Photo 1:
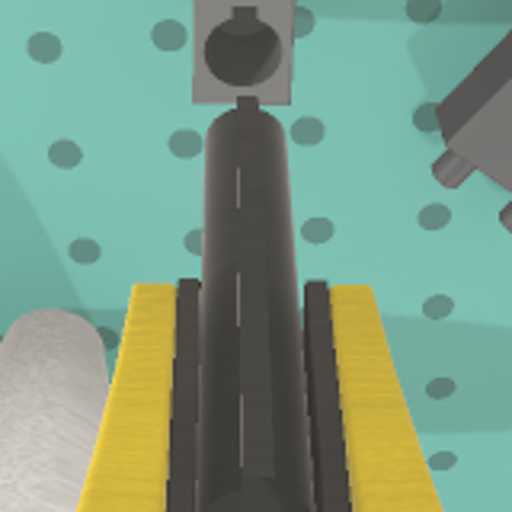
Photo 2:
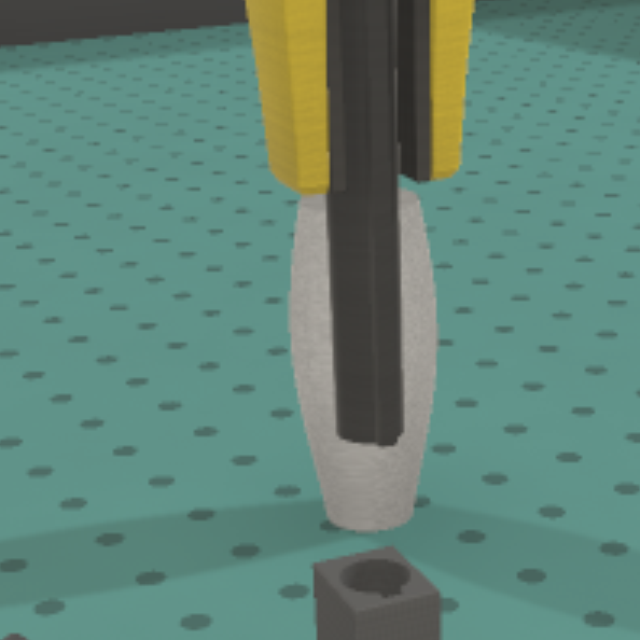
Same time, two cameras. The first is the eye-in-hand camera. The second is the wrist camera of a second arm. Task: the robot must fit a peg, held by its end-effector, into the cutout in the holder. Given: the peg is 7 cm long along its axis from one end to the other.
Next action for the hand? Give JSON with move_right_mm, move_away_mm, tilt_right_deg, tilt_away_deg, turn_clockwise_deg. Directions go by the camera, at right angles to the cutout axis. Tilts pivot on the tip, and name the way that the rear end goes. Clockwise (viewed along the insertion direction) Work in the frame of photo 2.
{"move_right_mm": 0.0, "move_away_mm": 0.0, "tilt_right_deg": 0, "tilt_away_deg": 0, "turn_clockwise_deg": 0}

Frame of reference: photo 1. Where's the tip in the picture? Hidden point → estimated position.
x=245, y=142

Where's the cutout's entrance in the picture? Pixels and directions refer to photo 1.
x=243, y=52

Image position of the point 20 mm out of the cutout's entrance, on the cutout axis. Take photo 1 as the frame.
x=245, y=117

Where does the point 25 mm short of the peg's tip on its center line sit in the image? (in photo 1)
x=248, y=249

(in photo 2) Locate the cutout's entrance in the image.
x=375, y=575

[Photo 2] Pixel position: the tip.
x=370, y=430

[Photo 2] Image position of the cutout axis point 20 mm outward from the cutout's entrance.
x=371, y=468

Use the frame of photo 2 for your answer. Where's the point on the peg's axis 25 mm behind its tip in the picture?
x=365, y=280

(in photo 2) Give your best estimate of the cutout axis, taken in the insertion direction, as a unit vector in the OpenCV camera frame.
[0.01, 0.88, 0.47]

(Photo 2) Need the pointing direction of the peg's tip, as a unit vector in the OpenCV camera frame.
[0.01, 0.88, 0.47]

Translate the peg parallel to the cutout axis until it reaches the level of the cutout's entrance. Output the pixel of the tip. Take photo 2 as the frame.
x=375, y=575

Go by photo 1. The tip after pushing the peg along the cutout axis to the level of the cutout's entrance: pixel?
x=243, y=52
